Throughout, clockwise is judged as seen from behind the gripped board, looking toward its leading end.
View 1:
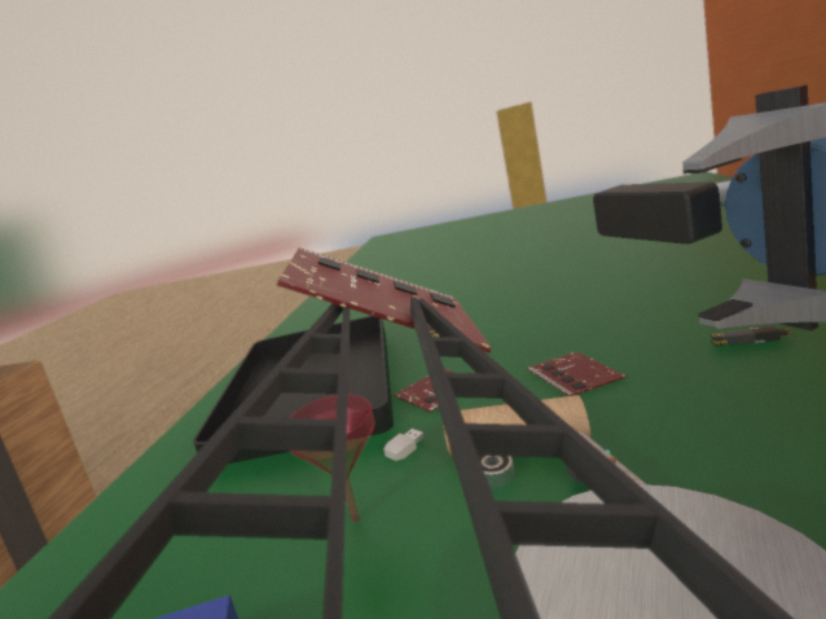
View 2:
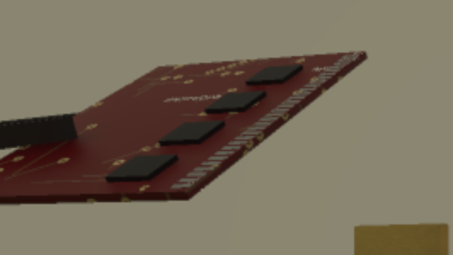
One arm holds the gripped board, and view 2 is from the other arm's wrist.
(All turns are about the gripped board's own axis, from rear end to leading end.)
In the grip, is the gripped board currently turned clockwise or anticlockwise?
clockwise
